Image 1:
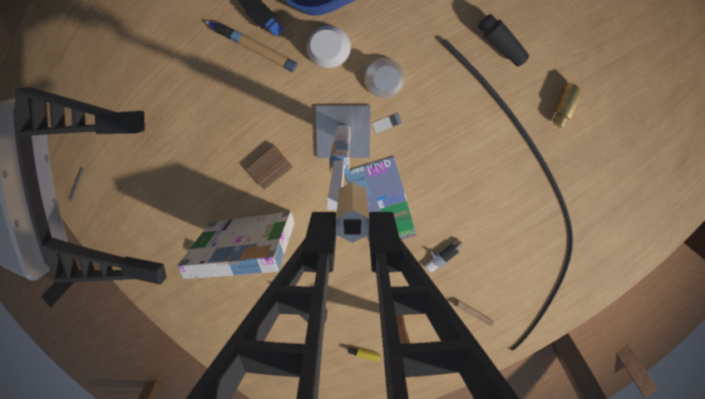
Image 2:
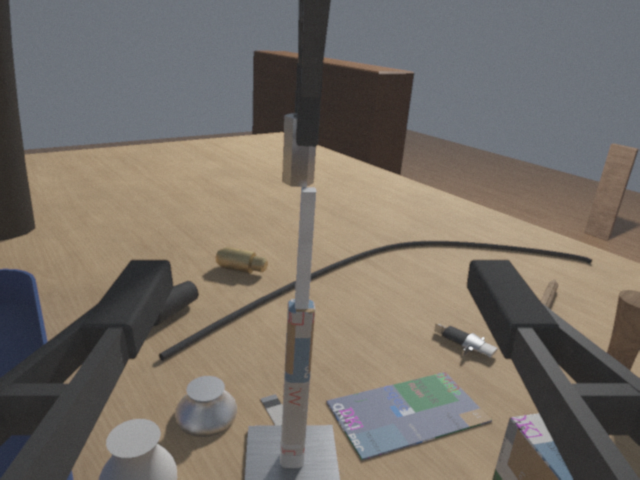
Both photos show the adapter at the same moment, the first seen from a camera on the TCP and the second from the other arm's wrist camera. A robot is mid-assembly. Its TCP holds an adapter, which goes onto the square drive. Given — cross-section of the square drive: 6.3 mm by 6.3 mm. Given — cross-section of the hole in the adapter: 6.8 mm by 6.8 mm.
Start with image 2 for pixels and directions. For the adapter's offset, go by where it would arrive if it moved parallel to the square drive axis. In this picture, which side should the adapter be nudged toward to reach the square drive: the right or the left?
It should be nudged toward the right.

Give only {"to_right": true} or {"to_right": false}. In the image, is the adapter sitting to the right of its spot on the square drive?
{"to_right": false}

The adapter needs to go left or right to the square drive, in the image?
Right

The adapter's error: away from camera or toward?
Away from the camera.

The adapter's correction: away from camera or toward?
Toward the camera.
